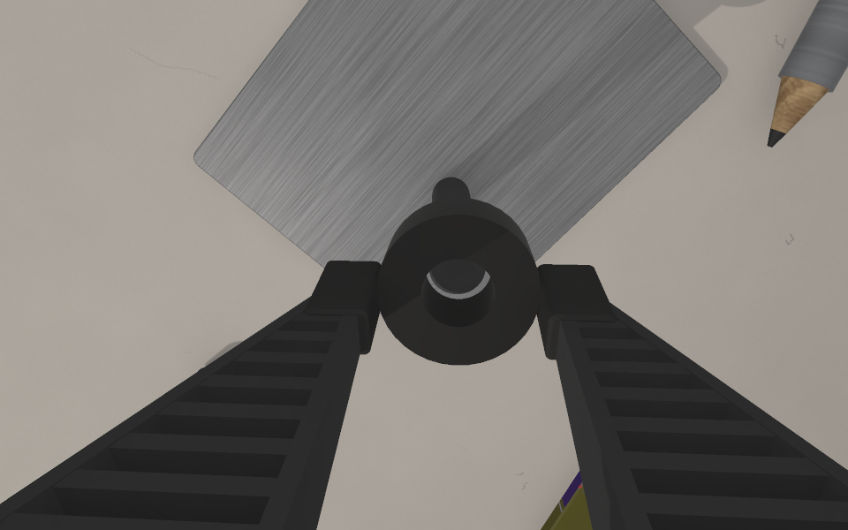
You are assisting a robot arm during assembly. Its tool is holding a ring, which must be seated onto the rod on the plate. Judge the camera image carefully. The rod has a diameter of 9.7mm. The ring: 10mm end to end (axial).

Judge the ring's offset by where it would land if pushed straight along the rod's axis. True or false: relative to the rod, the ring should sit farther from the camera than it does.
True

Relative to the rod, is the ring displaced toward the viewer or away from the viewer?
Toward the viewer

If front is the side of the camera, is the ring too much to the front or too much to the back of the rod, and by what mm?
Too much to the front, 1.9 mm.

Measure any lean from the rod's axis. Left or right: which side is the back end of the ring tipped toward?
Left

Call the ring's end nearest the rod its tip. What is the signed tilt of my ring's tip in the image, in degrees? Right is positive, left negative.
2.2°
